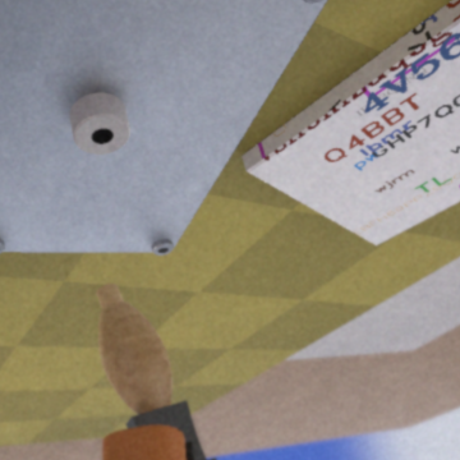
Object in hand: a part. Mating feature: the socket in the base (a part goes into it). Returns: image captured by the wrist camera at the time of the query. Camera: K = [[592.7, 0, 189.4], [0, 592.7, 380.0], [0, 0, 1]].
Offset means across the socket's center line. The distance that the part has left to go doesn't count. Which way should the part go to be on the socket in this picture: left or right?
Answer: right

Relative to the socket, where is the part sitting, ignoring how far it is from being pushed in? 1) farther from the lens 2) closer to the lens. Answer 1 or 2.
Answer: 1

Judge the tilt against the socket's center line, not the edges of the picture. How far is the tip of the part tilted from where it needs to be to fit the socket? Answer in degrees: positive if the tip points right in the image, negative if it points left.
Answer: -10°
